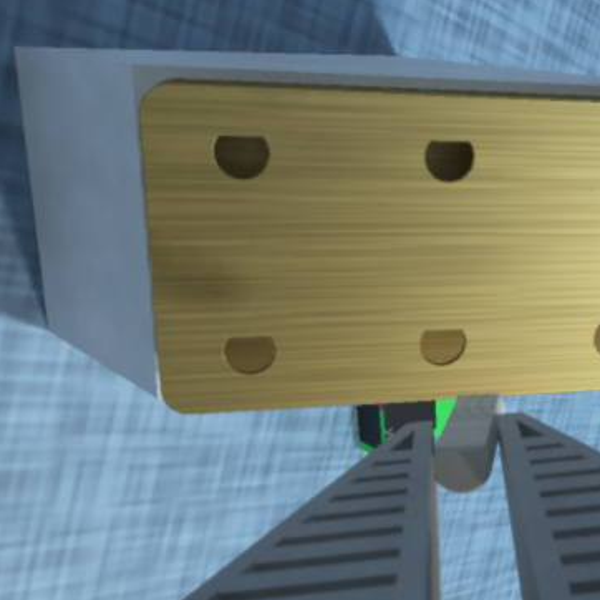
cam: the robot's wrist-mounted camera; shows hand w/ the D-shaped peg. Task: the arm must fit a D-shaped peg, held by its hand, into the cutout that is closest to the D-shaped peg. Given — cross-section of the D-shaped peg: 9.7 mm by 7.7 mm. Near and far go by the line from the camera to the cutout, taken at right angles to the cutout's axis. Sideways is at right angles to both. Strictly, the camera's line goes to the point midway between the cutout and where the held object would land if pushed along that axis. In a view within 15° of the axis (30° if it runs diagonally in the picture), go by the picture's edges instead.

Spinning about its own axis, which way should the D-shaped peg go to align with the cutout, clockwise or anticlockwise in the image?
It should go clockwise.
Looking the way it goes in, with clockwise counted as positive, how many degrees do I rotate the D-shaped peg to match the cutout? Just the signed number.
+6.7
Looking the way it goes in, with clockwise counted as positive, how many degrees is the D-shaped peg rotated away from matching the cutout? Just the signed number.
-6.7
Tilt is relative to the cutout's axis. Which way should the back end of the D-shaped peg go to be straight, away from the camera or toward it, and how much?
Away from the camera, 17.8 degrees.
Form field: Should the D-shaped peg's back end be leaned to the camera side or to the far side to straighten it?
The back end should be leaned 17.8° to the far side.
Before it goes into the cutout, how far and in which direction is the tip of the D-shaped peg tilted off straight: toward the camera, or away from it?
17.8° away from the camera
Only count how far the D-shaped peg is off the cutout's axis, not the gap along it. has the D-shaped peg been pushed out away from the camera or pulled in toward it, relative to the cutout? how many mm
pulled in toward the camera, 1.1 mm
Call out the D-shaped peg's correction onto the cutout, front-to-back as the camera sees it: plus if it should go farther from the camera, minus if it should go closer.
+1.1 mm
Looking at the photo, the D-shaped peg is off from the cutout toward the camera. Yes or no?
Yes
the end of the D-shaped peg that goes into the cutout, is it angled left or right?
right
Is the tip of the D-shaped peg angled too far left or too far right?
Too far right
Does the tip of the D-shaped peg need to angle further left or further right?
Further left
